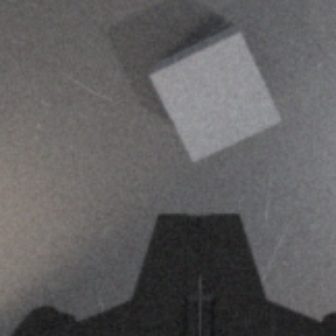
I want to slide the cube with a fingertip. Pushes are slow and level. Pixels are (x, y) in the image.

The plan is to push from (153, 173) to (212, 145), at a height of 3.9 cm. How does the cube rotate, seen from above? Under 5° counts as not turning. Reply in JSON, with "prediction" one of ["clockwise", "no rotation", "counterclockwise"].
{"prediction": "counterclockwise"}

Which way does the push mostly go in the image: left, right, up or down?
right
